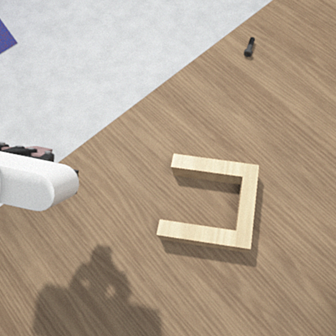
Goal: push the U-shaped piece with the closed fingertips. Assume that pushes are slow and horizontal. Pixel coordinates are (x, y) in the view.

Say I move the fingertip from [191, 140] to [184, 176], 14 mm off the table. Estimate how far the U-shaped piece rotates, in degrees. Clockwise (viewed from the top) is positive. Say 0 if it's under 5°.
-20
